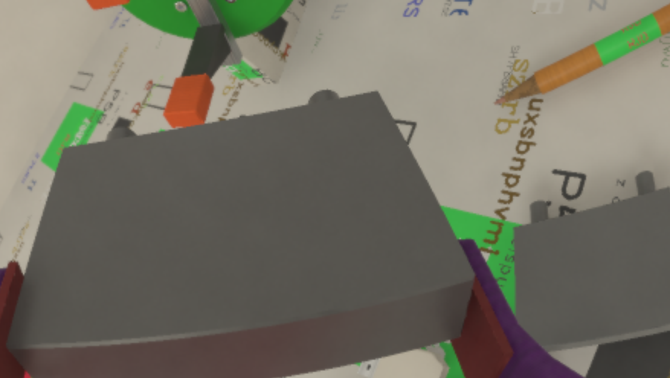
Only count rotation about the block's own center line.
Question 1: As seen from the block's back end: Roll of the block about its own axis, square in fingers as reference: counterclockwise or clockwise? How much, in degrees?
9° counterclockwise
